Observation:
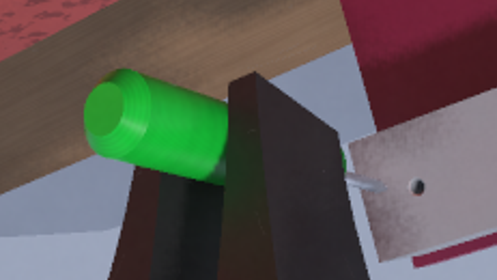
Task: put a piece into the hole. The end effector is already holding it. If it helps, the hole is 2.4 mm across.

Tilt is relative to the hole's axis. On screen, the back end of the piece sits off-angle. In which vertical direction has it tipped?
Up
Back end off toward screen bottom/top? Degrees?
Toward screen top, 8°
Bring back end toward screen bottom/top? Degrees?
Toward screen bottom, 8°
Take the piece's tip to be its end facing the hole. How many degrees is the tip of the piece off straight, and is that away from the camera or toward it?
2°, toward the camera
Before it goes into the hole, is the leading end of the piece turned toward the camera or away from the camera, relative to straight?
toward
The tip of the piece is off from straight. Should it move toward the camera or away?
away
